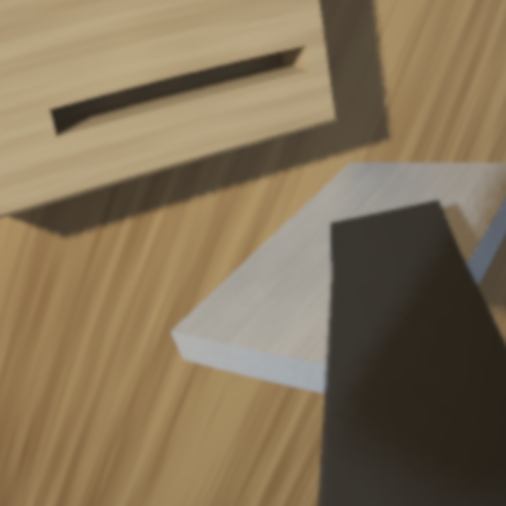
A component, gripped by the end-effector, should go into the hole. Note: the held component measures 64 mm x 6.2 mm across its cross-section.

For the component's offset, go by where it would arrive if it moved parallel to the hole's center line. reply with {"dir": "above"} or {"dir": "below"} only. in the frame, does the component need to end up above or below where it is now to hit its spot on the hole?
{"dir": "above"}
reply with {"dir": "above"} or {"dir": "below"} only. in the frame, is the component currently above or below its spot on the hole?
{"dir": "below"}
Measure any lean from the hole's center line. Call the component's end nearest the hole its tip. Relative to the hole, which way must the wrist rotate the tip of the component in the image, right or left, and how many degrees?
Right, 30 degrees
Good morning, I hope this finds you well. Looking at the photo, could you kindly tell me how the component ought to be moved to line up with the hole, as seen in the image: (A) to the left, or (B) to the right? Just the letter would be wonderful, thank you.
A
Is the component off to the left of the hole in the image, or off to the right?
It's off to the right.
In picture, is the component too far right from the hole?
Yes
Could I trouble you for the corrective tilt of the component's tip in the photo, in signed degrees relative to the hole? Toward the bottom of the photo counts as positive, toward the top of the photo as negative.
-9°
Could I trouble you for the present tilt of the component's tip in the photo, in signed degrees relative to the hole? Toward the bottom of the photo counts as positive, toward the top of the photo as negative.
+9°
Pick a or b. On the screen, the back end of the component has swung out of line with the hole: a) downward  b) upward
b
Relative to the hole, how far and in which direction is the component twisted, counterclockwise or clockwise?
It's twisted 6° counterclockwise.
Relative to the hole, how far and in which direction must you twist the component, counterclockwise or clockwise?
Twist it 6° clockwise.
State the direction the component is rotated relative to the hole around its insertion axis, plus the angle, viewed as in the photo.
counterclockwise, 6°
